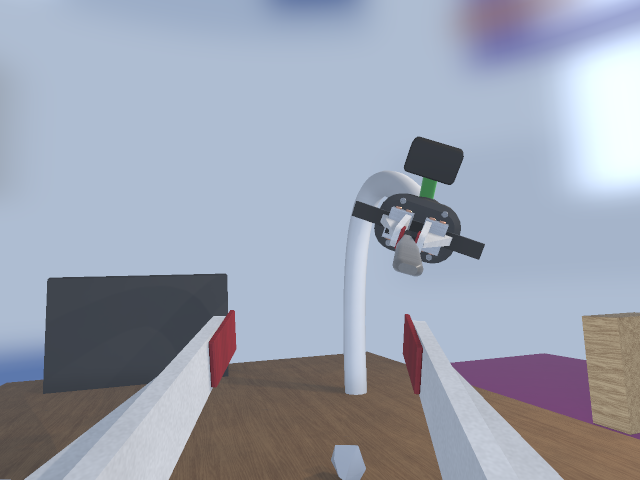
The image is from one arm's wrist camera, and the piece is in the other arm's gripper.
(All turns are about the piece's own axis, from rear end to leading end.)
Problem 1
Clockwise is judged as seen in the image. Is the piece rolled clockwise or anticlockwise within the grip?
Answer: Anticlockwise
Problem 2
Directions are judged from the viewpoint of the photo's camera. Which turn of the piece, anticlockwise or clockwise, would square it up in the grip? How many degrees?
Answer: Clockwise, 4°
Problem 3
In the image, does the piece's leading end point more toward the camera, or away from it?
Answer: Toward
